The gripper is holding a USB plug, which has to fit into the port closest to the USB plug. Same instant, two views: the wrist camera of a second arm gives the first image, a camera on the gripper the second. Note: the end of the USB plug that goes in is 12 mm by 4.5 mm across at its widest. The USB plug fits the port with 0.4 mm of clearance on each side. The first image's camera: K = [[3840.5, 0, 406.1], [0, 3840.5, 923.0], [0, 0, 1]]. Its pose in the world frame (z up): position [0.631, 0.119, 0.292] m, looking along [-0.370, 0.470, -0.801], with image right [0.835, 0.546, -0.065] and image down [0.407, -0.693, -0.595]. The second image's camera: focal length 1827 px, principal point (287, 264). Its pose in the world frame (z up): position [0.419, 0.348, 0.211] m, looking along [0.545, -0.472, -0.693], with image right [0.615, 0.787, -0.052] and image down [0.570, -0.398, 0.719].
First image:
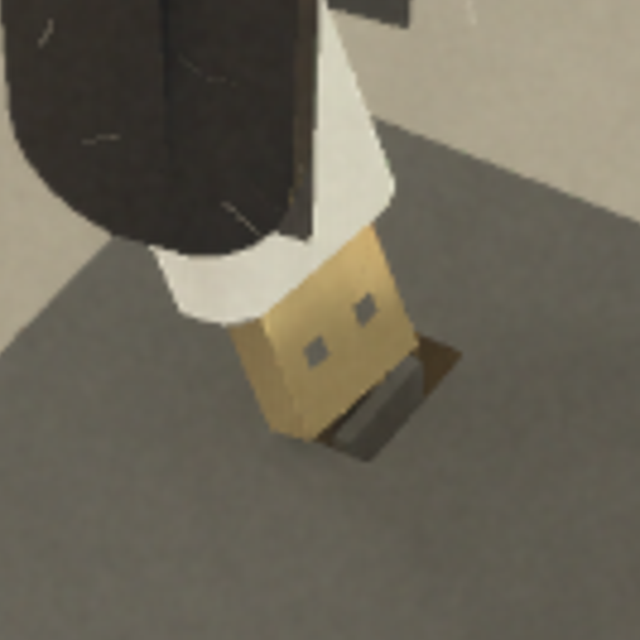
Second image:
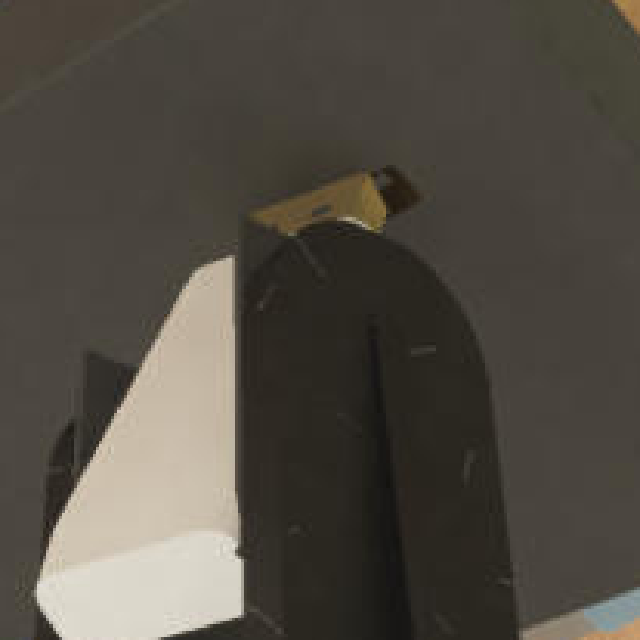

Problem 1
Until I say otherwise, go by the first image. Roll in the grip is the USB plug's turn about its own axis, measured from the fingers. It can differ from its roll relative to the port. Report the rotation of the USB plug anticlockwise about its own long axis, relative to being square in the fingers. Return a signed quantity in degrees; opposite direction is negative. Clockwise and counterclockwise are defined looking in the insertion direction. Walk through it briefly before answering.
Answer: Across its leading end, its midline runs from (290, 437) to (399, 340)
Square in the fingers, that would run from (313, 440) to (376, 338)
So it's rolled about 21° clockwise
Final answer: -21
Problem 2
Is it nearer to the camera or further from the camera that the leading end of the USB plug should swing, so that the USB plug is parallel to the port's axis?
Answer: further
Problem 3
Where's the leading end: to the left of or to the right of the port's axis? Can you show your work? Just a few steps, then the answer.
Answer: Leading end at (345, 388), port at (387, 395)
Gap along the axis ≈ 1.0 mm
Pushed straight in, it lands at (346, 398)
Its miss has a component of 41.1 px to the left
Scale that way ≈ 13.79 px/mm
Offset = 41.1 / 13.79 = 3.0 mm
Final answer: left
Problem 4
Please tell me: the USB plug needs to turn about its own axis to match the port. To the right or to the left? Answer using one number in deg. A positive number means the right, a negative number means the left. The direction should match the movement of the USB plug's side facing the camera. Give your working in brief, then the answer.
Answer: Across its leading end, its midline runs from (290, 437) to (399, 340)
Matched to the port, that would run from (298, 439) to (391, 338)
So it's rolled about 8° to the left
Final answer: 8
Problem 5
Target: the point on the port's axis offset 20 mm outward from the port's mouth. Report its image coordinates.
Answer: (367, 188)
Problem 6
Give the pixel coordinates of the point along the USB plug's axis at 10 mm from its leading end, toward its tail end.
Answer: (299, 275)
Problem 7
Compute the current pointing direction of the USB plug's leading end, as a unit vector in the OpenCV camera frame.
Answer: [0.31, 0.71, 0.63]
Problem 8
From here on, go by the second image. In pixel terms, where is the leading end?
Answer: (320, 212)
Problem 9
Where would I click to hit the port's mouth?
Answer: (351, 211)
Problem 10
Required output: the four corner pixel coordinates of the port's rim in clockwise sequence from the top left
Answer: (278, 223), (392, 163), (426, 199), (313, 256)
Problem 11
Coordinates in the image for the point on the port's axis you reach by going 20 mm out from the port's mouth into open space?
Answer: (345, 379)
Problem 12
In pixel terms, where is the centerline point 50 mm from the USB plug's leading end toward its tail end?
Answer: (164, 559)
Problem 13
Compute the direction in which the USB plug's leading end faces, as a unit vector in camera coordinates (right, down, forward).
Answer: [0.22, -0.49, 0.84]
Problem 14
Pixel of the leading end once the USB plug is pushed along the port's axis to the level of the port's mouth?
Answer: (320, 203)
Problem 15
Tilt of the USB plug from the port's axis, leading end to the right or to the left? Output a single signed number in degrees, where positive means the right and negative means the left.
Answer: 10
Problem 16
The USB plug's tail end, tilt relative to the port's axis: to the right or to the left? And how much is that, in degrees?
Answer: left, 10°
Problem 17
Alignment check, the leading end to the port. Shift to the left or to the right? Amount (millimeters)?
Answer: right, 2.9 mm
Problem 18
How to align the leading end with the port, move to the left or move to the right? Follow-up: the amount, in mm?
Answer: right, 2.9 mm
